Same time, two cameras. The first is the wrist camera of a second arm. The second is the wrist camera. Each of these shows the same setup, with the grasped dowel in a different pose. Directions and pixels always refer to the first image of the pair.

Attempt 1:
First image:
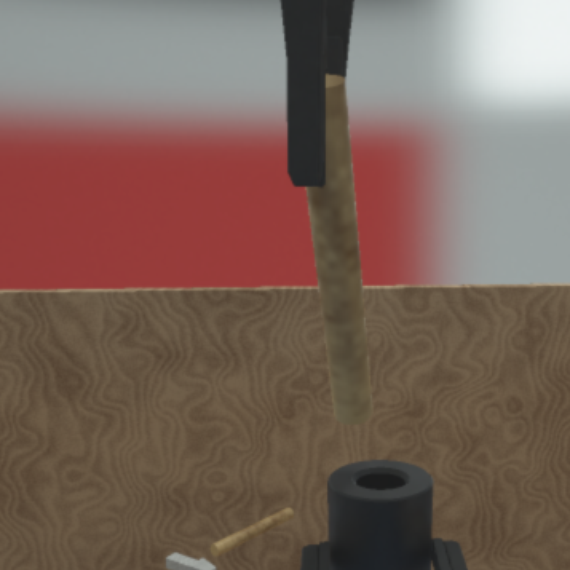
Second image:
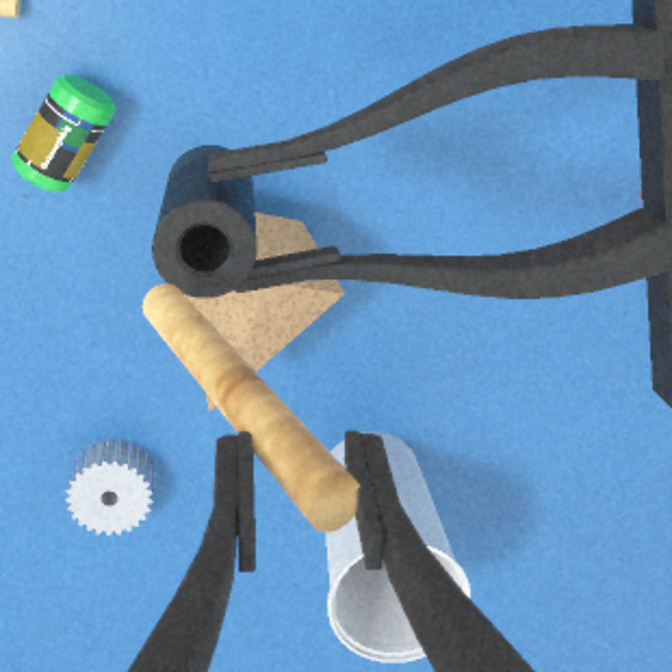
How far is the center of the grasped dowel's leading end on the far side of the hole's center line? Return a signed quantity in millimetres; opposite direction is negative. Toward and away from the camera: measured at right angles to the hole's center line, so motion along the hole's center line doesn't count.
+8.6
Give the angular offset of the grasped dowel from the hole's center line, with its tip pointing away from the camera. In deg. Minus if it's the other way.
+23.6
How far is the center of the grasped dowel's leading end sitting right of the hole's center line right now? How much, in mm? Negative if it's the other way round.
-5.8
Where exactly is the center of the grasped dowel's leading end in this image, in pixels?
(353, 412)

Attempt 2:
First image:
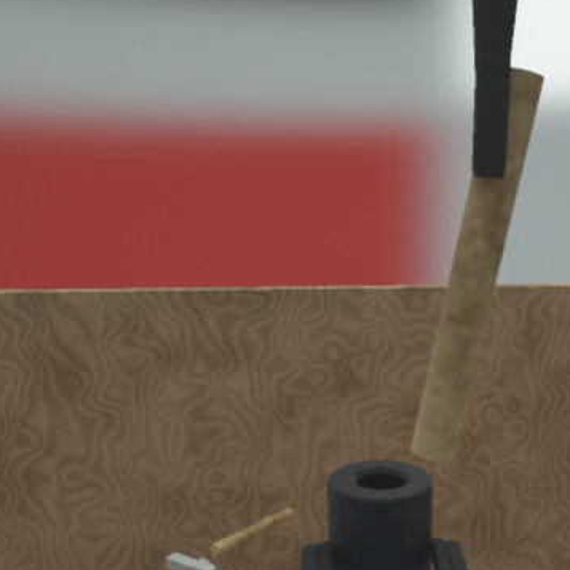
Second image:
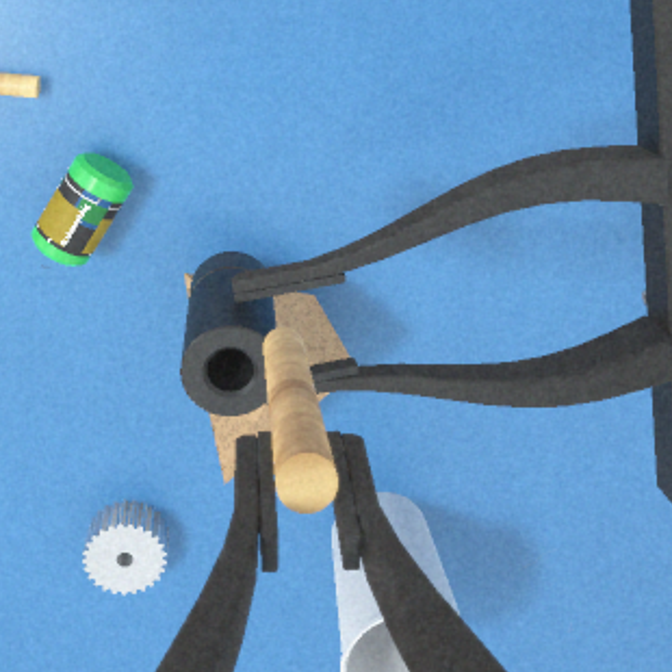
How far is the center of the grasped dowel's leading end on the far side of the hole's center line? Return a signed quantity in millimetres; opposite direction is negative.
-11.4
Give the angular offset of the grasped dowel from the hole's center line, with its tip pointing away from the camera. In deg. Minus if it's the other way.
+0.3
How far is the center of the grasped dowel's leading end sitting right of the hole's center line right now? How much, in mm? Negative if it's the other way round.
+10.0
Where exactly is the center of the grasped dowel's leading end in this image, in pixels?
(432, 453)

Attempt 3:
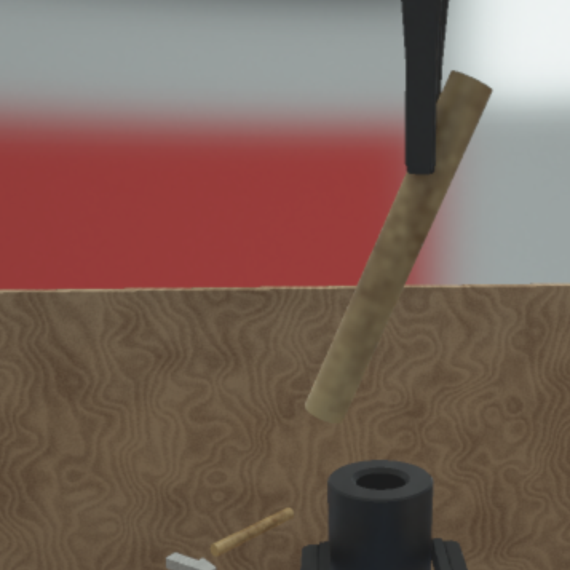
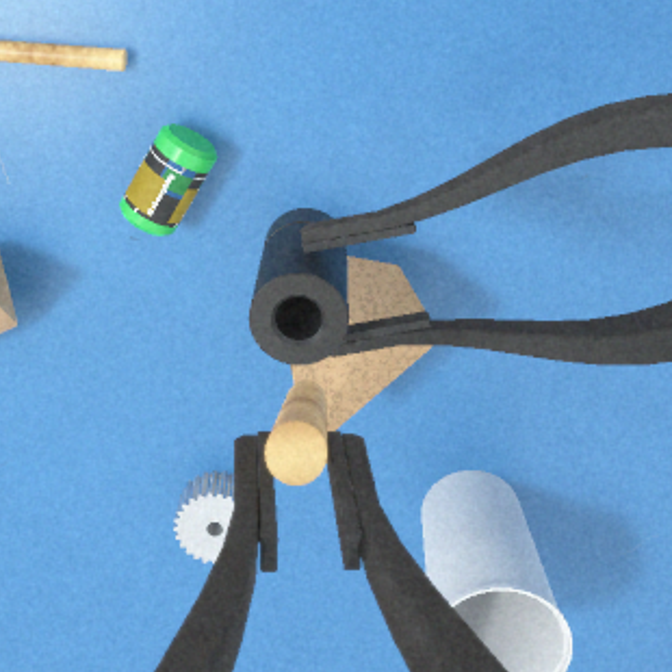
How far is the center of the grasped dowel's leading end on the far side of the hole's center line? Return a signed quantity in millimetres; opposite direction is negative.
-0.6
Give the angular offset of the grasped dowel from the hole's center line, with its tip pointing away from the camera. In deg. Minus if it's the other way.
+4.2
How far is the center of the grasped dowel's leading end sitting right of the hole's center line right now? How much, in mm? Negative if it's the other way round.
-11.5
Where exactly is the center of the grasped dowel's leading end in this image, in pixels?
(324, 412)

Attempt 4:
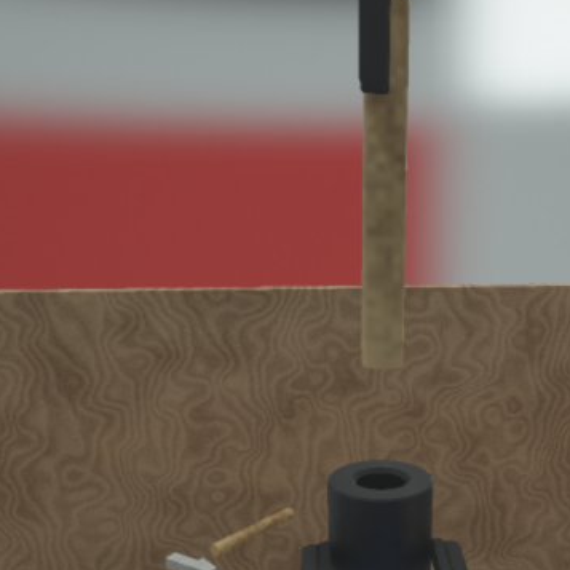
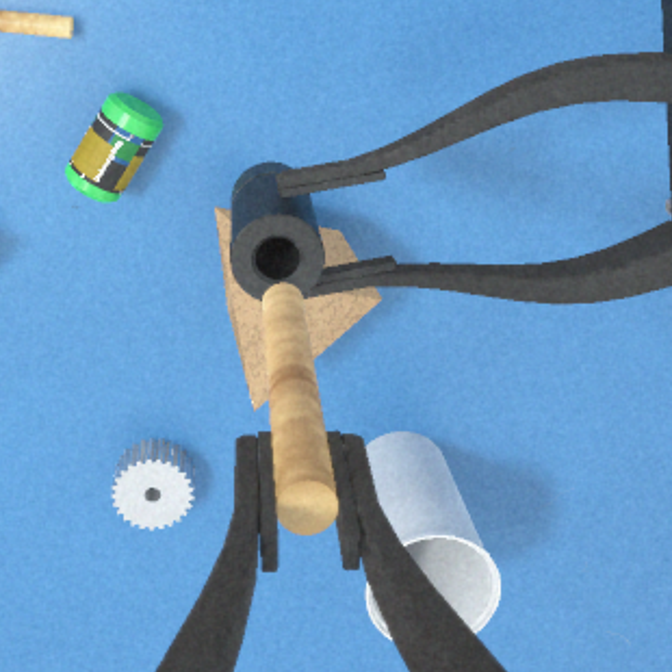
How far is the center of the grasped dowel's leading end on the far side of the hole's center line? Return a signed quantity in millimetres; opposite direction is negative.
0.0
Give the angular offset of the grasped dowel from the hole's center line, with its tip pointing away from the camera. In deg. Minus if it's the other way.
0.0
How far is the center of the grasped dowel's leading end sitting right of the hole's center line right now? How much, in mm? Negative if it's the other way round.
0.0
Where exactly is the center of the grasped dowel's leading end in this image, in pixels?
(382, 364)
